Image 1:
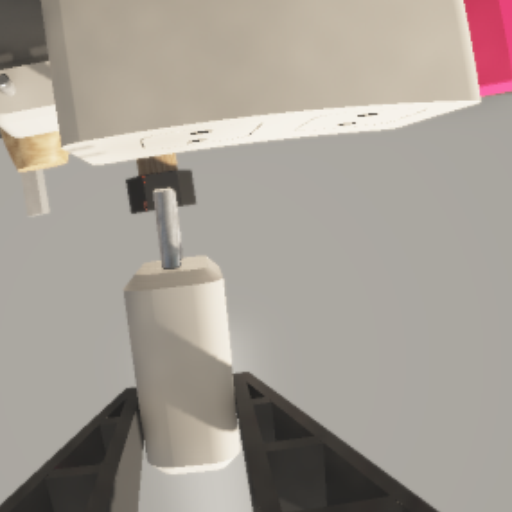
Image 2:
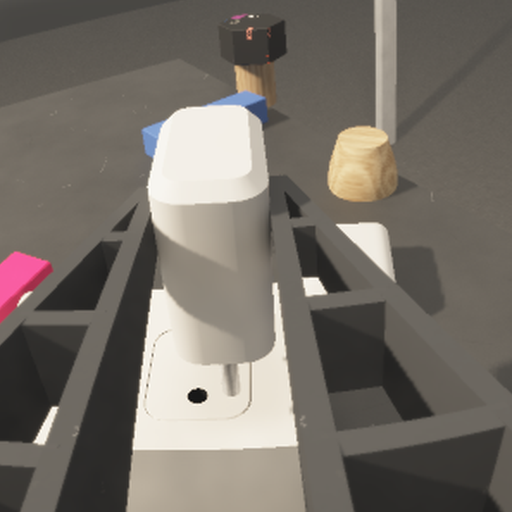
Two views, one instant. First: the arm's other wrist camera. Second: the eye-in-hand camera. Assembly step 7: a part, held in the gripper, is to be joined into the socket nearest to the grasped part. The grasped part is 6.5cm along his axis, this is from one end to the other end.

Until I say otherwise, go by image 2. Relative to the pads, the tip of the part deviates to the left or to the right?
left
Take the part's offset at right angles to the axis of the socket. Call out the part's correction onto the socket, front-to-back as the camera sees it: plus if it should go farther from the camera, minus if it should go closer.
+11 mm
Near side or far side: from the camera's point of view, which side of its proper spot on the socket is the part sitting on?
Near side
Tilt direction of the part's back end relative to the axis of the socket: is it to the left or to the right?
right
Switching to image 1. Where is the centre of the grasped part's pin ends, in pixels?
(164, 189)
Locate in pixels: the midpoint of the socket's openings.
(199, 136)
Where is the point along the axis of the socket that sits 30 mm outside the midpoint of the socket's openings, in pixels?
(216, 252)
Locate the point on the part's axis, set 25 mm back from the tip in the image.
(176, 292)
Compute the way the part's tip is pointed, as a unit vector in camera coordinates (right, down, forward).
[-0.11, -0.96, -0.24]
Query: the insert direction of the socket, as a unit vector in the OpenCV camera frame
[-0.15, -0.96, -0.24]
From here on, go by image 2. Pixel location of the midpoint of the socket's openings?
(199, 370)
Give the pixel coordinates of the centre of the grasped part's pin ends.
(231, 363)
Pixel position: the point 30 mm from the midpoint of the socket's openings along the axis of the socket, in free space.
(183, 292)
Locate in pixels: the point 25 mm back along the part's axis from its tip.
(223, 291)
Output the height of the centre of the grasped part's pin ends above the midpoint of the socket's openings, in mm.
12
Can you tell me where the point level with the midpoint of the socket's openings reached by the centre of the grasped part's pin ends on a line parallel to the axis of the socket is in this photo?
(236, 393)
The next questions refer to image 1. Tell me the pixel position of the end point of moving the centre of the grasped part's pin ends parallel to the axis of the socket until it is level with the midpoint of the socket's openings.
(156, 138)
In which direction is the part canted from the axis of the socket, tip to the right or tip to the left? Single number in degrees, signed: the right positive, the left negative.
2
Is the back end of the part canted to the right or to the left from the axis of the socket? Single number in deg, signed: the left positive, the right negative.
2
